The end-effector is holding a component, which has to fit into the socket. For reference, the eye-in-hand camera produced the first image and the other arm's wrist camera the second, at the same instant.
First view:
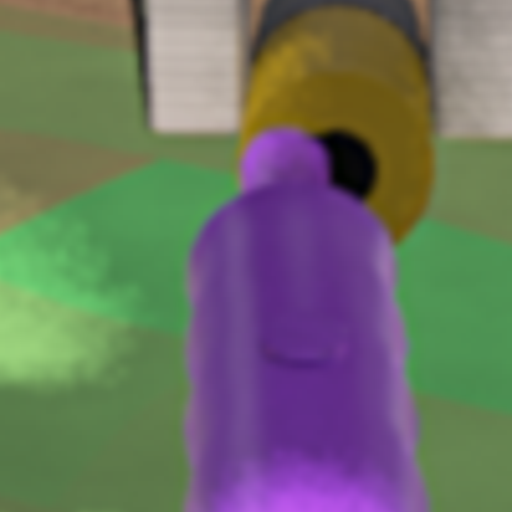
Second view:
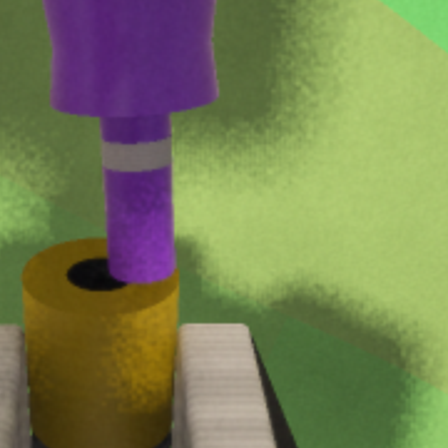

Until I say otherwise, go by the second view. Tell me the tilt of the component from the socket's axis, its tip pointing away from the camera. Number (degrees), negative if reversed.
-8
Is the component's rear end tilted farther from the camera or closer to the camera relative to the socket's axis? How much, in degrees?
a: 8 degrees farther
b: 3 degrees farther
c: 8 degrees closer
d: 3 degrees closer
a
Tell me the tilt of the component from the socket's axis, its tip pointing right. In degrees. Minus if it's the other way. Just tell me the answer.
4
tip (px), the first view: (284, 166)
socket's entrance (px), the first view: (336, 171)
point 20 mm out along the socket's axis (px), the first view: (334, 267)
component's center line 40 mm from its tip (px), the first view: (303, 463)
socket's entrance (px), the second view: (100, 274)
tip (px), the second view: (142, 271)
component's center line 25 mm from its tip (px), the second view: (129, 4)
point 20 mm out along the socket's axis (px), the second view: (99, 76)
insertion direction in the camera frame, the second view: [0.00, 0.81, 0.58]
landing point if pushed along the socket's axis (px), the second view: (142, 276)
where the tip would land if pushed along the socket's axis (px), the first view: (284, 163)
